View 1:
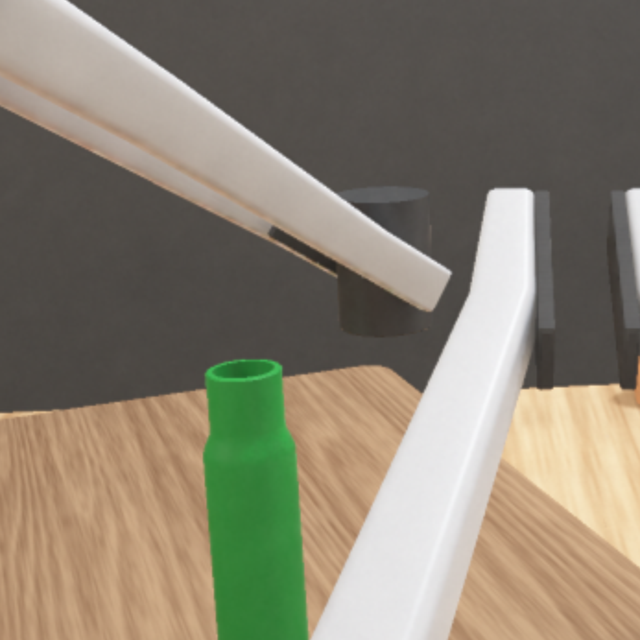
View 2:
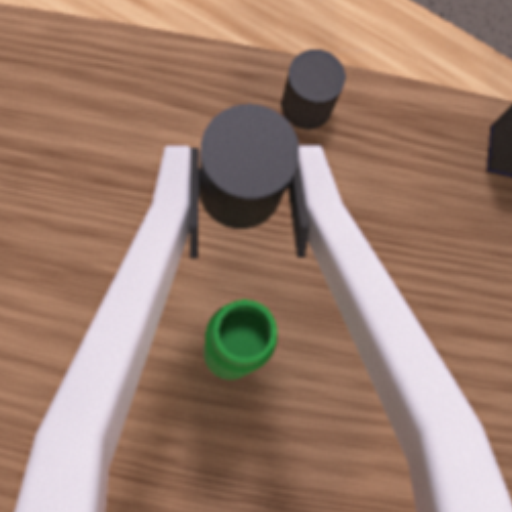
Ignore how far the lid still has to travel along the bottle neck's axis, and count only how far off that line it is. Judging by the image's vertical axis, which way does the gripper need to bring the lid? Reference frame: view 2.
Down

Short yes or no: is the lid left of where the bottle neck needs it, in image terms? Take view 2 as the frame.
Yes

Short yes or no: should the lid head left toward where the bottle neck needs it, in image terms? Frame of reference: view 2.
No

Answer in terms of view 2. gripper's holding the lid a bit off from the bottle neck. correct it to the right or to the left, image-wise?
to the right
